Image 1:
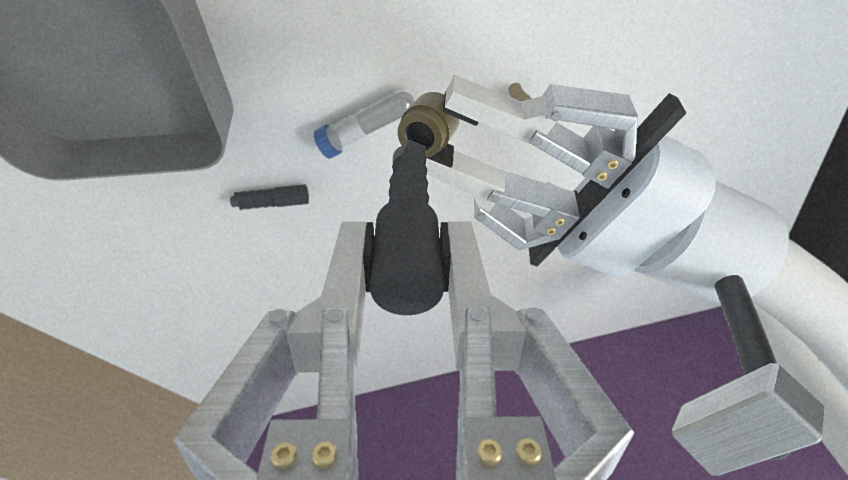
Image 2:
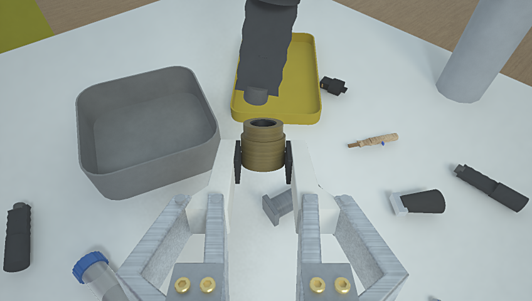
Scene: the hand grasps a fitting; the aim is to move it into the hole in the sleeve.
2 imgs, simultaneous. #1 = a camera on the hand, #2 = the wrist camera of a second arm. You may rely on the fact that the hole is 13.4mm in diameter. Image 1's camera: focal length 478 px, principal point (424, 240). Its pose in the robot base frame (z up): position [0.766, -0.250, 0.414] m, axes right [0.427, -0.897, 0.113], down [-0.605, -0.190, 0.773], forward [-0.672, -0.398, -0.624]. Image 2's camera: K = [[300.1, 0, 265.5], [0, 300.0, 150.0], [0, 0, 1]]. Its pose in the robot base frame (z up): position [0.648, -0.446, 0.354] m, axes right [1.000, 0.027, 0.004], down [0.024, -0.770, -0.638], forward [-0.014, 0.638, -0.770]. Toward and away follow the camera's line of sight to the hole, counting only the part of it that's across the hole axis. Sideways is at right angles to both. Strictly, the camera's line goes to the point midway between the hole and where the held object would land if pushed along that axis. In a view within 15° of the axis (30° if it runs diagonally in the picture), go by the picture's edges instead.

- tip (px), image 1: (407, 157)
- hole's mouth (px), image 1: (419, 136)
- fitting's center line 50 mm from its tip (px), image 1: (407, 222)
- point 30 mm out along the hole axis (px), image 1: (394, 167)
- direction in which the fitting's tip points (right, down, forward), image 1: [-0.03, -0.62, 0.78]
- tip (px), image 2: (255, 99)
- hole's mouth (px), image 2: (263, 122)
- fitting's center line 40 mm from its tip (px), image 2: (268, 22)
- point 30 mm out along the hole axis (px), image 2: (263, 66)
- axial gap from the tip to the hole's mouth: 13.3 mm
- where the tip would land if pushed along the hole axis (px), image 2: (255, 123)
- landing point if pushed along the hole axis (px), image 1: (417, 144)
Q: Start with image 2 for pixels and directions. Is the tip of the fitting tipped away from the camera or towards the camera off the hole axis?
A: away
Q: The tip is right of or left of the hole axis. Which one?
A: left
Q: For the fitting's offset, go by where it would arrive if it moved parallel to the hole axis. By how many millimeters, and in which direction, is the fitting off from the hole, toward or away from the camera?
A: 0.8 mm toward the camera
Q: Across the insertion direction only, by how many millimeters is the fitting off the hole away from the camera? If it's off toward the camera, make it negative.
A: -0.8 mm
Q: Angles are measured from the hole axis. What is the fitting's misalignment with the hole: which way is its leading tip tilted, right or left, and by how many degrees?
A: Left, 9 degrees
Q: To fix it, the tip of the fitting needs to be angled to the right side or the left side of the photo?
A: It needs to be angled to the right side.
